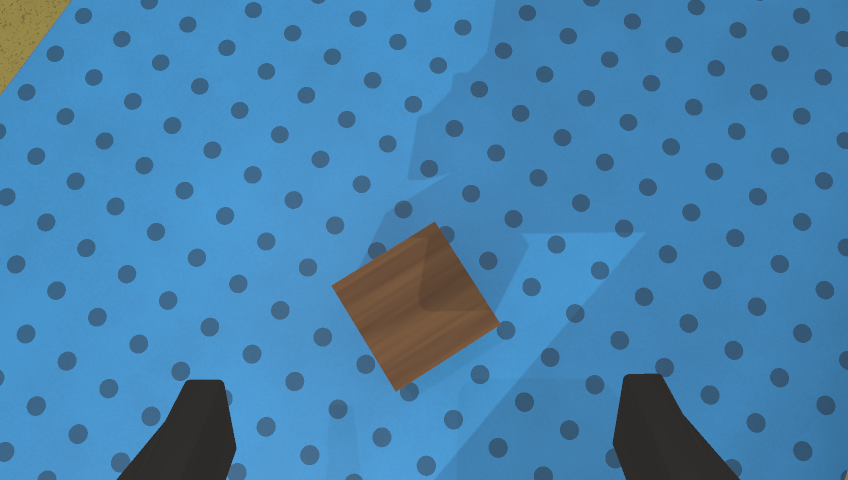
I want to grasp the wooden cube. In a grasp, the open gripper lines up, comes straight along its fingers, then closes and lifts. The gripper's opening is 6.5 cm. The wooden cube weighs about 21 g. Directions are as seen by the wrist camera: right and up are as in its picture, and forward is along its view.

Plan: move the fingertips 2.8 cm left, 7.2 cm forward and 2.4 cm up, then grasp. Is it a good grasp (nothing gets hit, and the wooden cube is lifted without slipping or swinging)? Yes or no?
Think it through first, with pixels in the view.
Open fingertips: (209, 259) and (438, 256)
Their height above the table: 2.3 cm
Way in: a finger hits the wooden cube at (444, 310).
Answer: No

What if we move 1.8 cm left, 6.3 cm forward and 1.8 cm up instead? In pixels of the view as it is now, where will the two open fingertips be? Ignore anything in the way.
(236, 284) and (476, 281)

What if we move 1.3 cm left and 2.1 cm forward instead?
(198, 386) and (520, 381)
